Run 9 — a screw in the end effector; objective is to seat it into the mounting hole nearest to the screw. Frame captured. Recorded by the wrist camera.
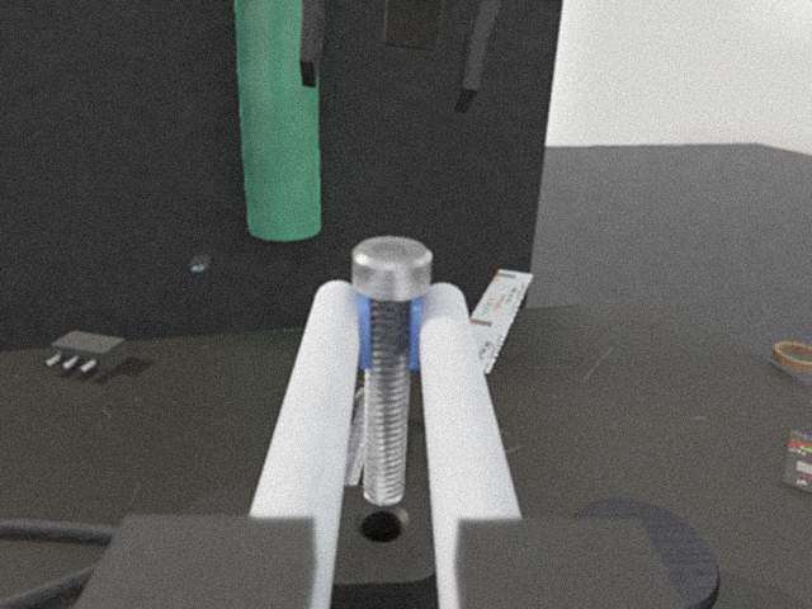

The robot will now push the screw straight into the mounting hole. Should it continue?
No. Swing the screw's back end 2.7° farther from the camera, pivoting on its bottom. Then push it straight in.
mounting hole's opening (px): (382, 521)
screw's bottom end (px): (383, 491)
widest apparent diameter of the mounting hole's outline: 42 px
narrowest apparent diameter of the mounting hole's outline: 31 px
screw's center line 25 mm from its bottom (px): (386, 424)
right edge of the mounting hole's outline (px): (403, 521)
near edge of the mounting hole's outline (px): (382, 538)
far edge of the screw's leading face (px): (383, 477)
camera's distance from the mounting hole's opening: 18.9 cm
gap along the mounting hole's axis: 11 mm
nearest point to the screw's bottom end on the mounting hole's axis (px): (382, 492)
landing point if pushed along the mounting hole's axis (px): (383, 521)
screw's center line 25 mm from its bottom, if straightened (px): (384, 421)
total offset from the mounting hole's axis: 0 mm
